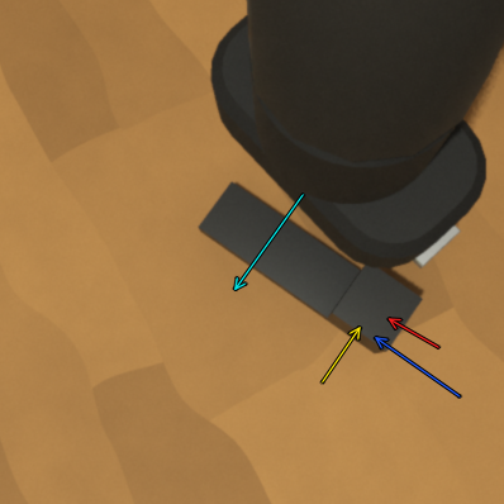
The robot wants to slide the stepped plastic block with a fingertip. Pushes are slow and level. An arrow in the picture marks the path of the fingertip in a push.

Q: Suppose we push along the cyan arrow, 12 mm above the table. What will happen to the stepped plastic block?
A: It slides, and turns counterclockwise by about 40° (seen from above).

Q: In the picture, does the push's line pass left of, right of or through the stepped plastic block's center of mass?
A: Left of it

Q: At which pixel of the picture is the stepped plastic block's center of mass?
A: (329, 283)

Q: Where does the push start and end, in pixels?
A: From (303, 194) to (235, 289)
